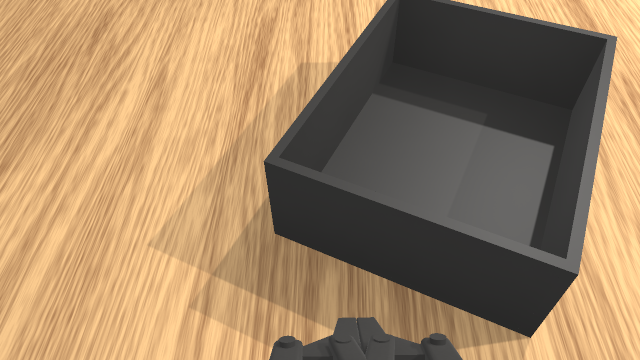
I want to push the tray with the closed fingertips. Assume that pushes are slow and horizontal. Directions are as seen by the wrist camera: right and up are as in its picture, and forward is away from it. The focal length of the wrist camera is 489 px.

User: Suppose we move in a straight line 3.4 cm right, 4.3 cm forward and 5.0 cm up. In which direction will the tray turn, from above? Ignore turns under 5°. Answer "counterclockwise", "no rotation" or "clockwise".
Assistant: no rotation

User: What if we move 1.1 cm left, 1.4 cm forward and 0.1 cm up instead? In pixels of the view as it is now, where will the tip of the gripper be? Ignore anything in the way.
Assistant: (322, 323)

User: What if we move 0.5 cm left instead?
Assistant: (341, 339)

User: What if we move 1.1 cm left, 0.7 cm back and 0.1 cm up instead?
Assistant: (322, 344)

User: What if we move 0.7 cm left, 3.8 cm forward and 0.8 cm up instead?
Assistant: (332, 289)
